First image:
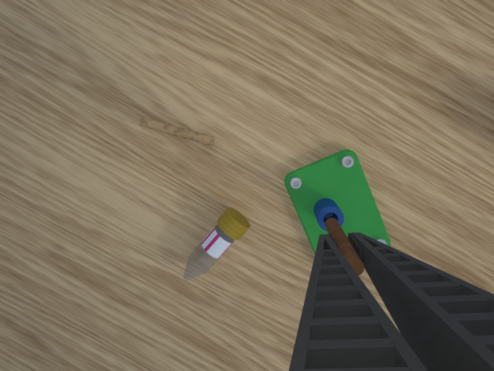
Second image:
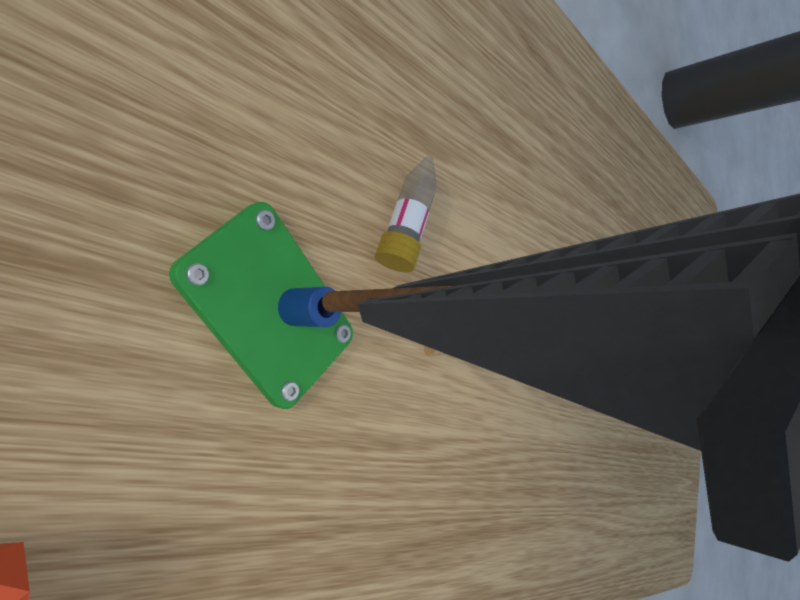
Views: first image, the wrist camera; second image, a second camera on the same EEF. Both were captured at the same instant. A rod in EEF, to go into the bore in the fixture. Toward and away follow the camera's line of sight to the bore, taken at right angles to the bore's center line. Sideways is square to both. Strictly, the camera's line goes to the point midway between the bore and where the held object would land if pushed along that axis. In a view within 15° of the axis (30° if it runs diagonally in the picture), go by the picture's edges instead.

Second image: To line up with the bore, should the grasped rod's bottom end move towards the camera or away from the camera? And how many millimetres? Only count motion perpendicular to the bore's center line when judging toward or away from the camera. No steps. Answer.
Away, 0.5 mm
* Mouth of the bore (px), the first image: (330, 219)
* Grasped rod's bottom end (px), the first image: (331, 224)
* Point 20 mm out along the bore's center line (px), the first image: (338, 233)
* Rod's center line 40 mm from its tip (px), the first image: (350, 261)
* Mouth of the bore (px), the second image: (326, 306)
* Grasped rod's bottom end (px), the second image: (331, 301)
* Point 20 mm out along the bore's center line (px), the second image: (371, 306)
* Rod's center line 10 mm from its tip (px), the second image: (352, 301)
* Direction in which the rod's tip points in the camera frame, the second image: [-0.69, 0.01, 0.72]
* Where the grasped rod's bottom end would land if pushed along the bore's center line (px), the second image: (325, 301)
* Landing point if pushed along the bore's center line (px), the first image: (330, 222)
